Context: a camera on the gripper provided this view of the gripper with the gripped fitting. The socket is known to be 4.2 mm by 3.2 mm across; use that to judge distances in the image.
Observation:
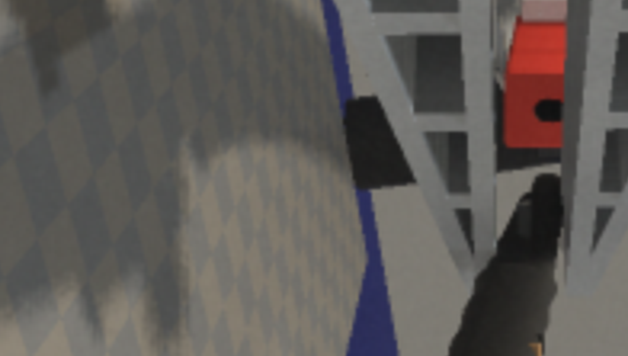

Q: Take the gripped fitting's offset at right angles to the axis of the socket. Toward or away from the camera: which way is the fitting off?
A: Away from the camera
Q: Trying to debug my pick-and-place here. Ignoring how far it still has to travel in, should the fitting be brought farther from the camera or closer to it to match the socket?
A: Closer
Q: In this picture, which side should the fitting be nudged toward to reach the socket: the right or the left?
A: It should be nudged toward the left.
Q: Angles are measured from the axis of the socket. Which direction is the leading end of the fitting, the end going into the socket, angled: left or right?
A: right
